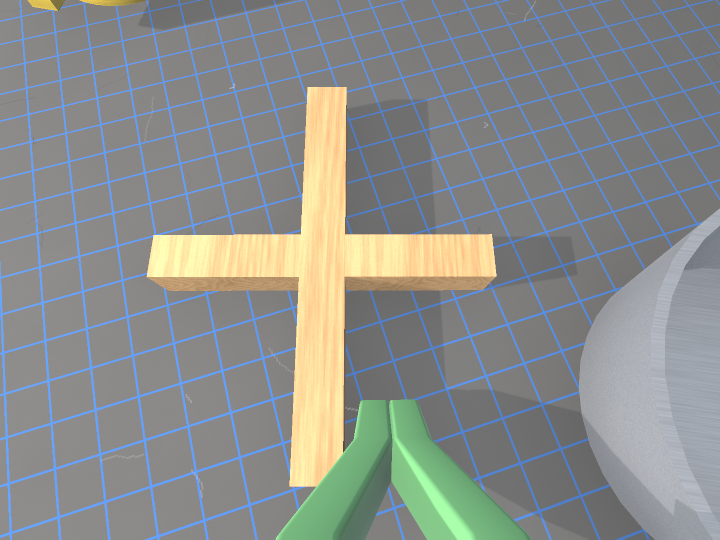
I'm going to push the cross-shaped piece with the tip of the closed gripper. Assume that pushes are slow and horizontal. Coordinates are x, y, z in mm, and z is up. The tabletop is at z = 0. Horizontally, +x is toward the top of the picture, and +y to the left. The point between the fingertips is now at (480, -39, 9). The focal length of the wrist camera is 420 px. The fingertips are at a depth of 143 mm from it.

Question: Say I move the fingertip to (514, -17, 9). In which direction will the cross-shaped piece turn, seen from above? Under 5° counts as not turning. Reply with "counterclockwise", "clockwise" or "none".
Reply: clockwise

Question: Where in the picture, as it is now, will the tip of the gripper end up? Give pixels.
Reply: (328, 324)

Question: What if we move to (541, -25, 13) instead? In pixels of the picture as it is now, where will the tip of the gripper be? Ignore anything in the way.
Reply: (349, 251)

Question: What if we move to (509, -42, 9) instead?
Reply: (396, 339)
